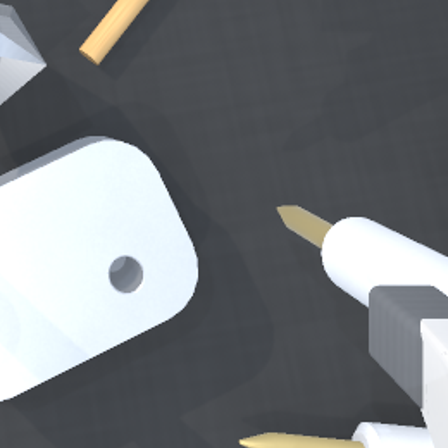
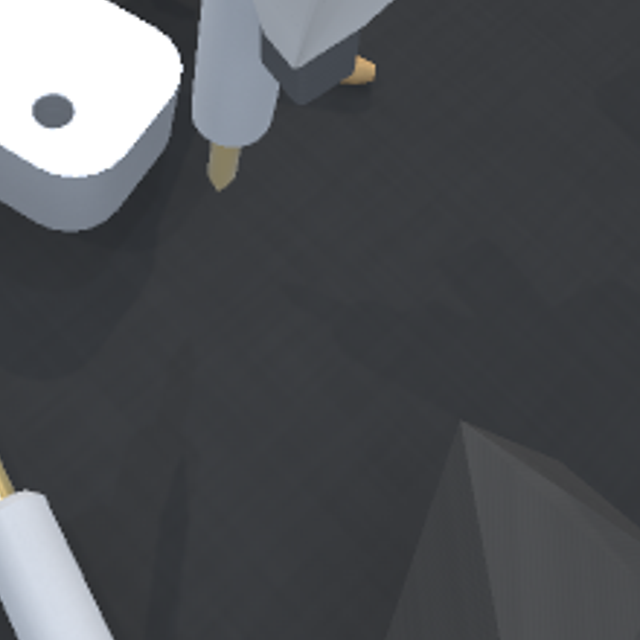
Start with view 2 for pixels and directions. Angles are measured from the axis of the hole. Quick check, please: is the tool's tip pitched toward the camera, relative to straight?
No
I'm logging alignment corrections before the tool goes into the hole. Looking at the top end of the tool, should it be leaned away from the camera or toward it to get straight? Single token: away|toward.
away
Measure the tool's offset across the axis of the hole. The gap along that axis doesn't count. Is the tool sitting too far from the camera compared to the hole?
No
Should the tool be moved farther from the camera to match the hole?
Yes
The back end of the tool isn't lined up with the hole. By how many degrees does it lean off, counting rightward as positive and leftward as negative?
-4°
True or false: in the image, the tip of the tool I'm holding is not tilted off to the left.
True
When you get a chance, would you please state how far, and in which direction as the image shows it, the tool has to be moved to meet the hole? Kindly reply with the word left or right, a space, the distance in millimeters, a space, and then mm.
left 34.2 mm
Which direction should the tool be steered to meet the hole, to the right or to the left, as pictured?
It should be steered to the left.
